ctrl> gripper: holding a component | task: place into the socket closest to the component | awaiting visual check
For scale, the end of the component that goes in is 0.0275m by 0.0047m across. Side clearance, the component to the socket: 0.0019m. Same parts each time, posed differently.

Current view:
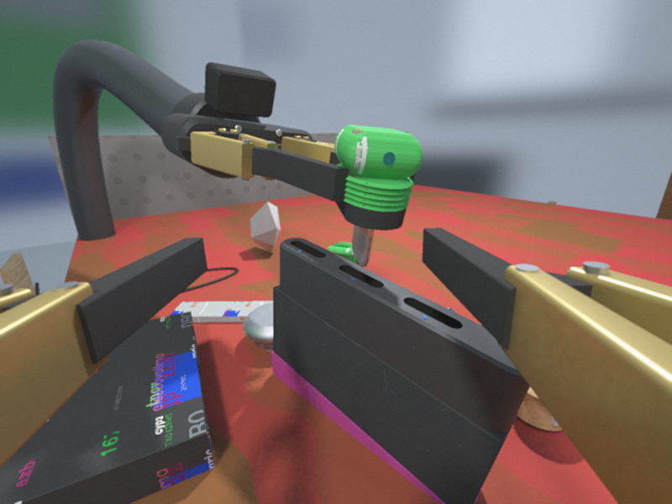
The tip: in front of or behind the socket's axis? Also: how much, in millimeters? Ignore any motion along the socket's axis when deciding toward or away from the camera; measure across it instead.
1.4 mm behind
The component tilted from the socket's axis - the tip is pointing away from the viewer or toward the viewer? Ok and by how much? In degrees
0°
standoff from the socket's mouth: 11.1 mm

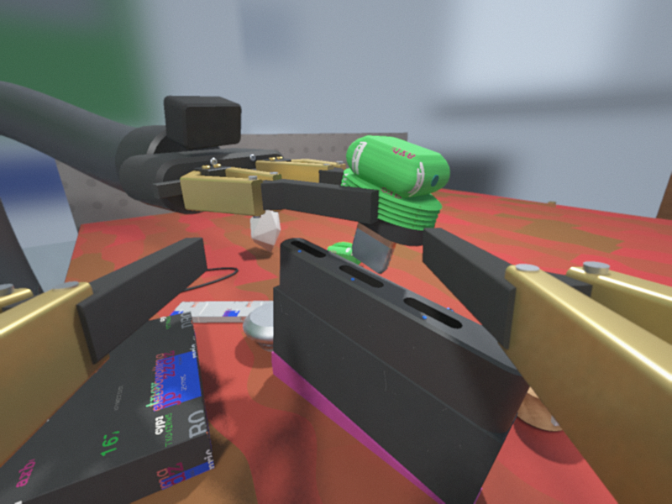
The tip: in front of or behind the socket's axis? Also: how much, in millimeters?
4.6 mm behind
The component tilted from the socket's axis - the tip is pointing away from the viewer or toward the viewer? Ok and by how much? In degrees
3° away
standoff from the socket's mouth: 6.1 mm

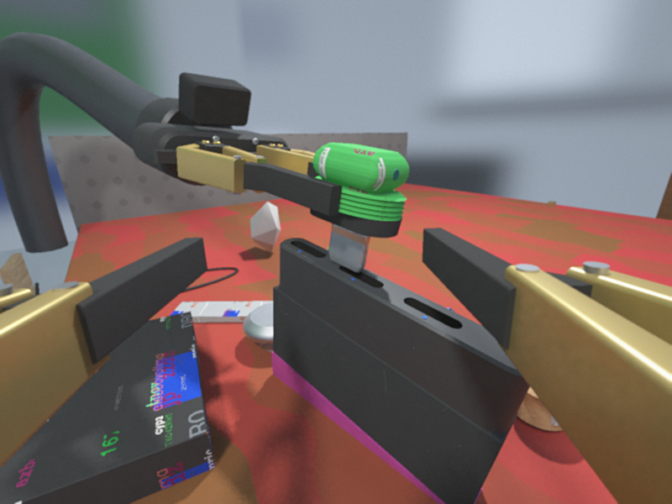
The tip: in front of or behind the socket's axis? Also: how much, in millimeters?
9.0 mm behind
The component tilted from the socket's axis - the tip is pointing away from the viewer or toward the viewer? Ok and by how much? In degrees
3° toward
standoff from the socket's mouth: 1.1 mm

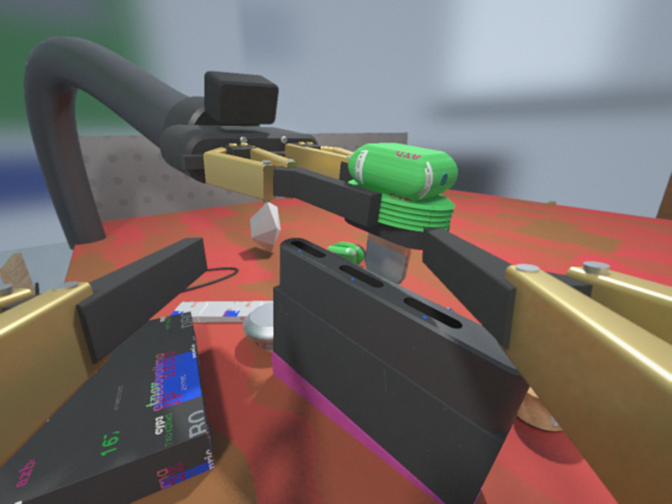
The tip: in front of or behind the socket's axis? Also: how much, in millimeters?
3.6 mm in front
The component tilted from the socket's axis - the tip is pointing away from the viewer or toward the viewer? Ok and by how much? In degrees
0°
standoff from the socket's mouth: 4.6 mm

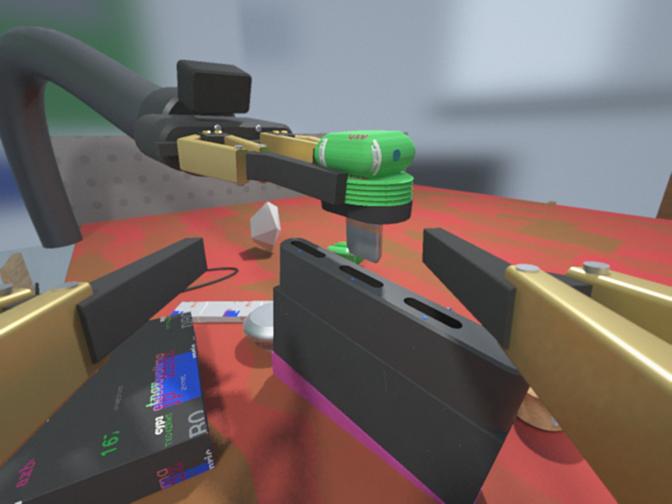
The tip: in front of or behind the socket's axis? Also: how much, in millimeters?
6.4 mm behind
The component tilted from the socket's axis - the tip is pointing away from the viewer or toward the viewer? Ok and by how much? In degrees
1° toward
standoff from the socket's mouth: 9.4 mm

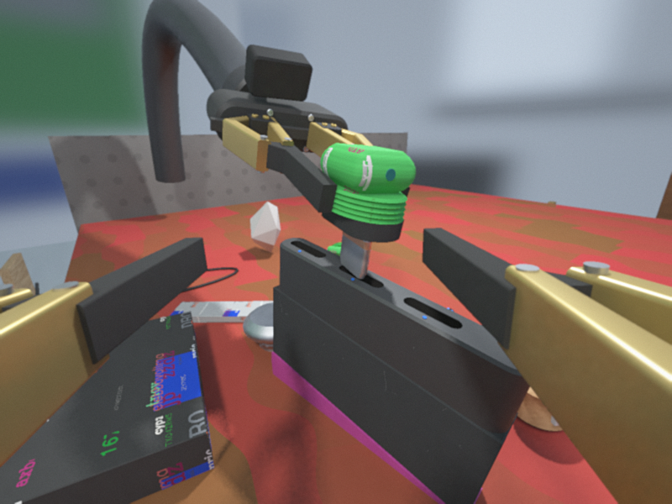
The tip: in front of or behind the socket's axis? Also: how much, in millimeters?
1.5 mm behind
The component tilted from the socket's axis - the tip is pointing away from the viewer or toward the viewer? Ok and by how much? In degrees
3° toward
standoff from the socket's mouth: 2.2 mm

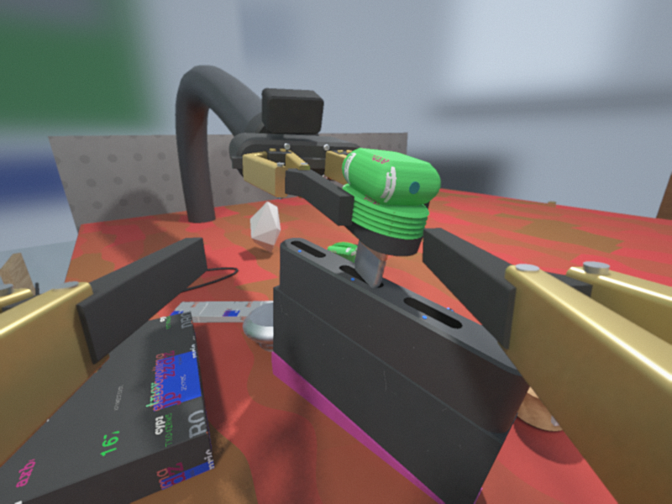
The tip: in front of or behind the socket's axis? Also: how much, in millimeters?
2.2 mm in front
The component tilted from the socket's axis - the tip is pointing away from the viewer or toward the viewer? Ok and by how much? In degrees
1° toward
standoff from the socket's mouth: 0.4 mm

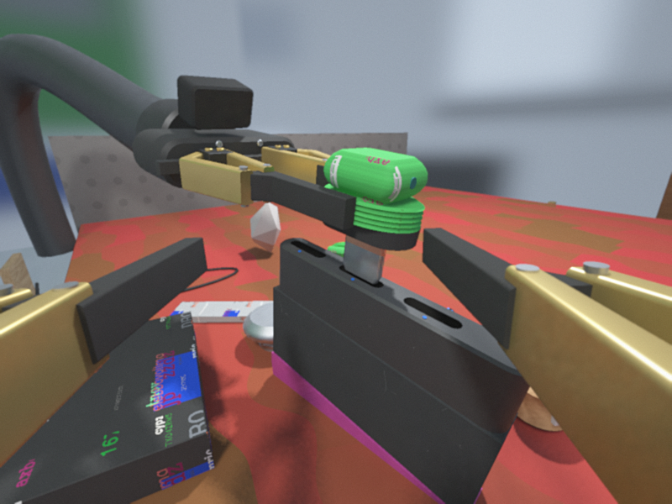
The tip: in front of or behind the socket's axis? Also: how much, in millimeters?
0.0 mm
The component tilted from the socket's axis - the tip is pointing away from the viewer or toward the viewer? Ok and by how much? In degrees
0°
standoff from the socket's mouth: 0.4 mm
